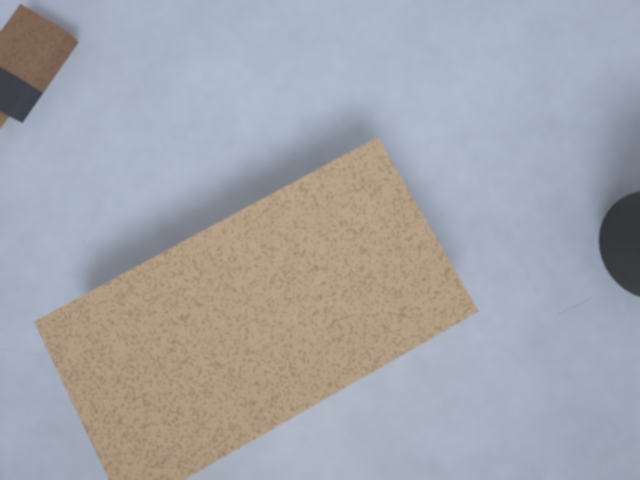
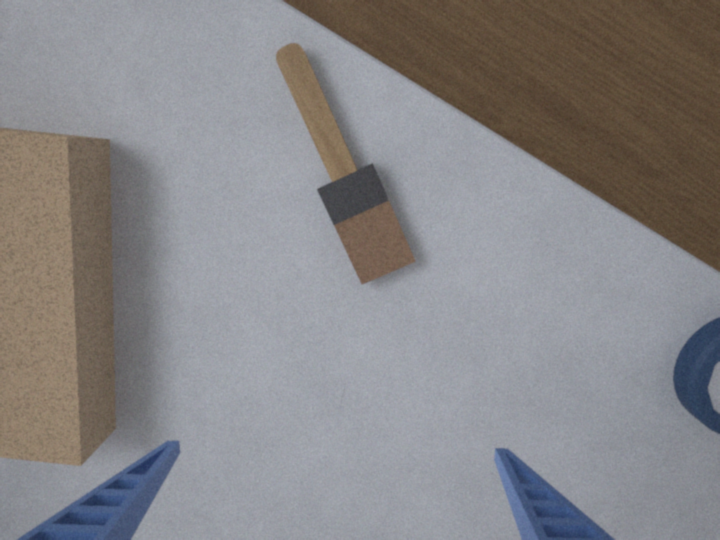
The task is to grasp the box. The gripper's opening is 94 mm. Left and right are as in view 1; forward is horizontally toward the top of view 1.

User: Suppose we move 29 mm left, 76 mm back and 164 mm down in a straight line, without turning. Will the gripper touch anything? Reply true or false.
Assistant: false
